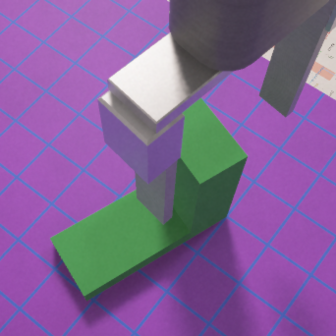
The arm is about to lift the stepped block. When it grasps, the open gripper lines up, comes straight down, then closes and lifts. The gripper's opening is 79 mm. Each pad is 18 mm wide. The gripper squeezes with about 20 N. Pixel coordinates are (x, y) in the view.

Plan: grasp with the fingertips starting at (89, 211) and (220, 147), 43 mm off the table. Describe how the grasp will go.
It's held firmly, and lifts cleanly.
